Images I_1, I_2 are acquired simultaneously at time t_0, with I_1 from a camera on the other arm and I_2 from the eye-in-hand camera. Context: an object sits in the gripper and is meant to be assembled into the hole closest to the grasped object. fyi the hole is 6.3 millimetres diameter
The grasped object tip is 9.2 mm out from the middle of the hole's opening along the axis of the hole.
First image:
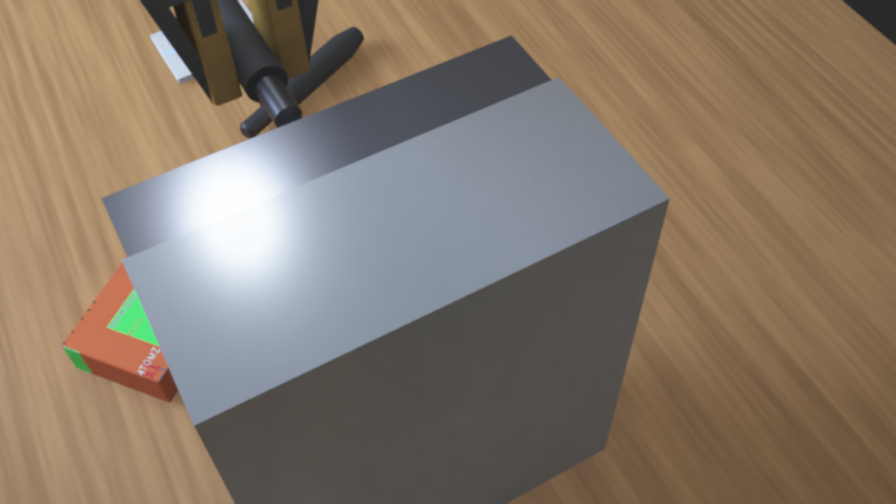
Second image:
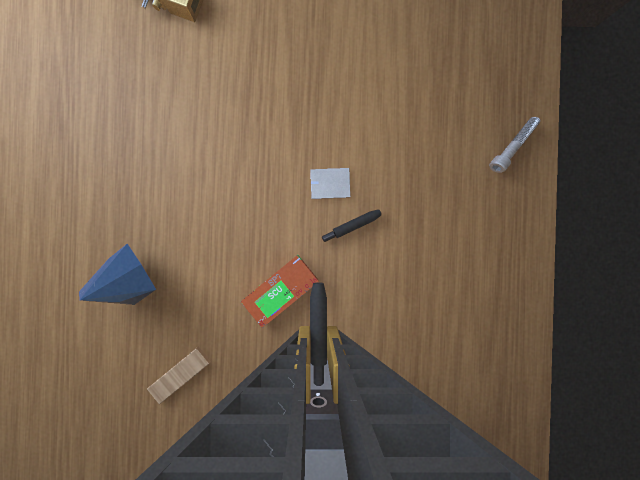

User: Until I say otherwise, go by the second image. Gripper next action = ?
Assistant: It's lined up and straight, so slide it straight in.
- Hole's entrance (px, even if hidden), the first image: (310, 154)
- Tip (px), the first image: (290, 120)
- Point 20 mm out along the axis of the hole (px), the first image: (267, 86)
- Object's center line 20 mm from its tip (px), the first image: (249, 56)
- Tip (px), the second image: (318, 384)
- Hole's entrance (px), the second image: (318, 401)
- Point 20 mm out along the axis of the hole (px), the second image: (318, 362)
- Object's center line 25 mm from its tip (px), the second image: (318, 335)
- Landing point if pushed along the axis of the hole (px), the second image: (318, 402)
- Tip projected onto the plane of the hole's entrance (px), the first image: (311, 153)
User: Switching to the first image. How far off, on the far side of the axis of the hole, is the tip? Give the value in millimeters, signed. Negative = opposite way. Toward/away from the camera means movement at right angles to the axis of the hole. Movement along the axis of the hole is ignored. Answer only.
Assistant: 0
